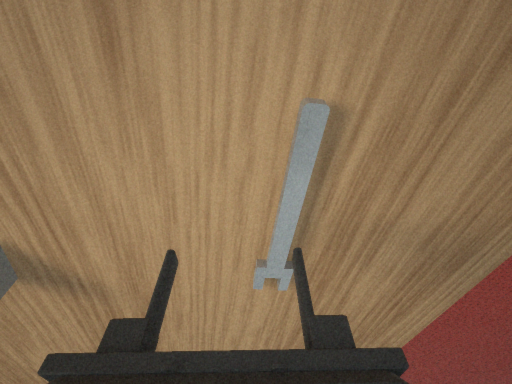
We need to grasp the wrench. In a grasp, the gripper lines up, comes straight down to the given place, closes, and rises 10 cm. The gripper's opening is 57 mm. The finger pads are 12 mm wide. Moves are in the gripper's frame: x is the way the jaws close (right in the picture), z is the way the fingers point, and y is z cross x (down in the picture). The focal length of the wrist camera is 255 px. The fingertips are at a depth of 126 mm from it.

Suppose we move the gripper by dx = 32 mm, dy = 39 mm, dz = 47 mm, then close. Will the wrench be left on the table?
No.
